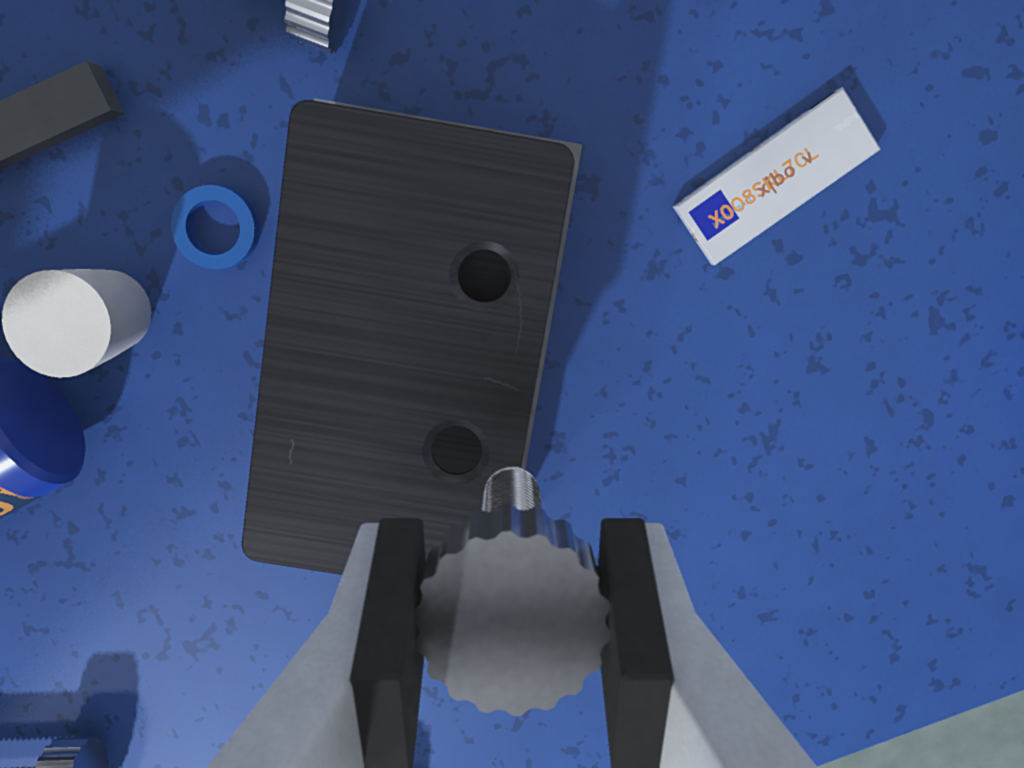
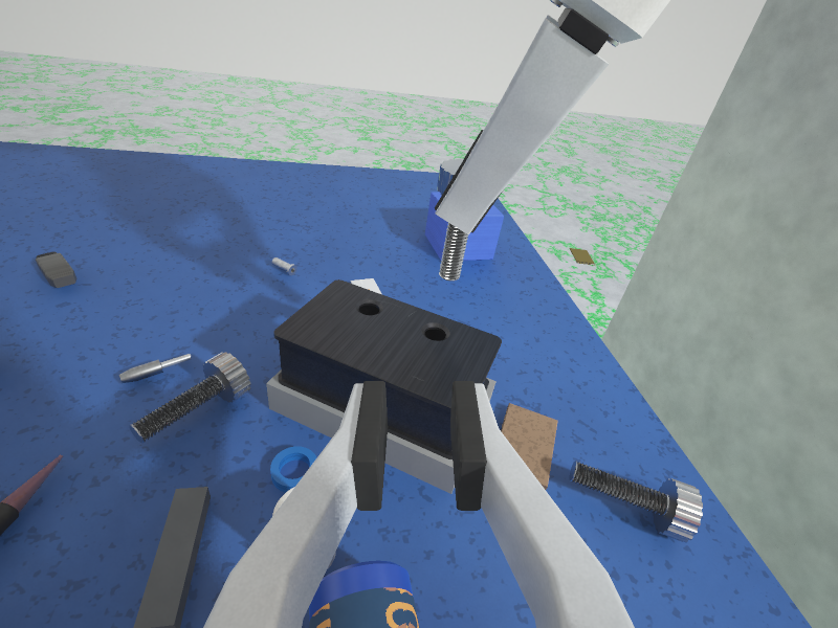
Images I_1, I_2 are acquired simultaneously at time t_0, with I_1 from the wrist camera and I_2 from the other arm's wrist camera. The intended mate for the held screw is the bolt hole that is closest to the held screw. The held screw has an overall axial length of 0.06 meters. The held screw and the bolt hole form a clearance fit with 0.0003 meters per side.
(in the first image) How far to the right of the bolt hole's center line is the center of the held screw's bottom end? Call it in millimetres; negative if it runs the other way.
+13.6
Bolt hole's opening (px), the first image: [456, 452]
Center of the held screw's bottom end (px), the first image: [511, 492]
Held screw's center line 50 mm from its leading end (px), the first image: [511, 594]
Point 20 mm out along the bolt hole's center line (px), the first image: [450, 476]
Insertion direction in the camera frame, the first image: [0.00, -0.20, 0.98]
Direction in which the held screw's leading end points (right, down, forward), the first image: [0.00, -0.20, 0.98]
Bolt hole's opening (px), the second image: [435, 331]
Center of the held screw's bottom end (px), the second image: [449, 275]
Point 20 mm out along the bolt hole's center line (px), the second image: [441, 303]
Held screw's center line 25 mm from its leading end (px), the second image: [457, 235]
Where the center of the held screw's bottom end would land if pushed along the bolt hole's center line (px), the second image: [440, 318]
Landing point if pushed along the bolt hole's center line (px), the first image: [511, 453]
